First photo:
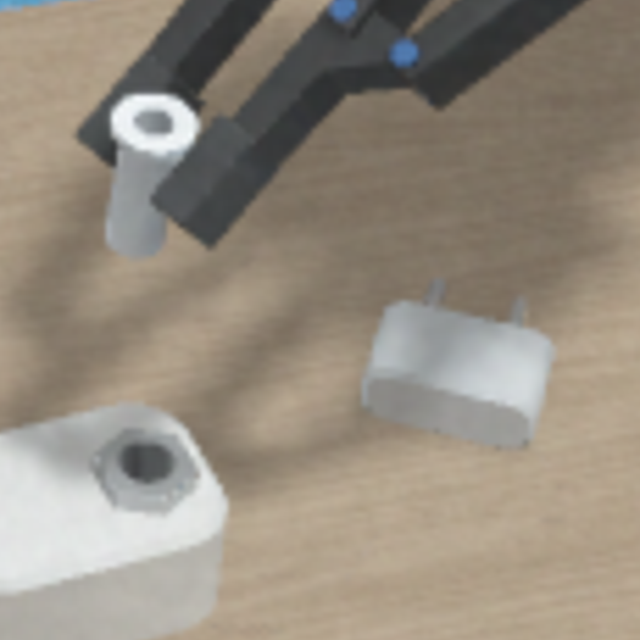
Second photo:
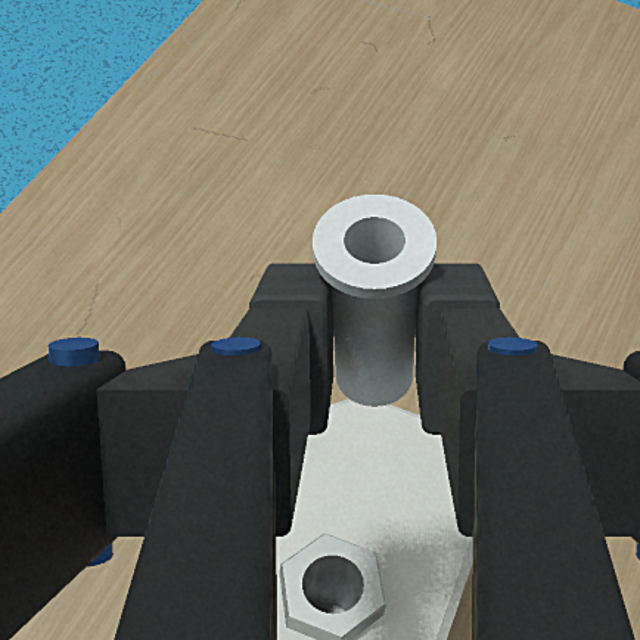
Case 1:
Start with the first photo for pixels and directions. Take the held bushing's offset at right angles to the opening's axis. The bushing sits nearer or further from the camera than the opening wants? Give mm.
Nearer, 3 mm.

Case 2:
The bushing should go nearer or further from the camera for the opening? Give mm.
Further, 3 mm.

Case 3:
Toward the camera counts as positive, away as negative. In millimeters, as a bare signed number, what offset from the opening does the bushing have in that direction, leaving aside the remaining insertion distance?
3

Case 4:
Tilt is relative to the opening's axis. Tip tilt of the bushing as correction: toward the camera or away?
As correction, the tip should be tilted 4° toward the camera.

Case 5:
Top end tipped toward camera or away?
toward

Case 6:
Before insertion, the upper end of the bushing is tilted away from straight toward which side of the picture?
Right

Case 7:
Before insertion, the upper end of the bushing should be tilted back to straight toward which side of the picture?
Left

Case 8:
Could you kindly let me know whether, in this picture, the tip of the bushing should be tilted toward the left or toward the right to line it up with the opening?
The tip should be tilted toward the right.

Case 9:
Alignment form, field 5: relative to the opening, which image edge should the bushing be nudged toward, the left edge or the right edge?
Right edge

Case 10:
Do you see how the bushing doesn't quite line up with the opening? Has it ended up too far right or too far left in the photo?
It's ended up too far left.
